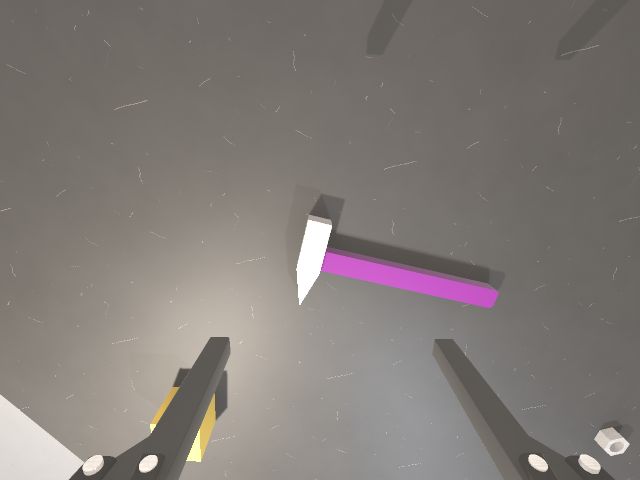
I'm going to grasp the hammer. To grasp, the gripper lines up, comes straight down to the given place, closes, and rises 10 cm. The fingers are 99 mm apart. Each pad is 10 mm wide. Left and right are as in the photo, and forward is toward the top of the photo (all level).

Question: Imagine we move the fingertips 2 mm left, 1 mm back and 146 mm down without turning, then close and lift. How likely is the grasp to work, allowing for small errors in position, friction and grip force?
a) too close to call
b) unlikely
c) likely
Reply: a

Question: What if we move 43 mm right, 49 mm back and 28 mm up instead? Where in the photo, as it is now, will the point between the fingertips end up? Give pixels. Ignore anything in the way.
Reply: (430, 479)

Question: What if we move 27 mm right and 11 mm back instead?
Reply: (386, 363)

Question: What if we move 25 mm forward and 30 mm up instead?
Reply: (337, 341)

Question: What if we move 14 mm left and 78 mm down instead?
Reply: (307, 279)

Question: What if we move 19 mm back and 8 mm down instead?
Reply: (331, 367)

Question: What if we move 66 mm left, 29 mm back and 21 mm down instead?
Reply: (217, 366)

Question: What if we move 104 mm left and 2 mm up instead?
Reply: (112, 352)
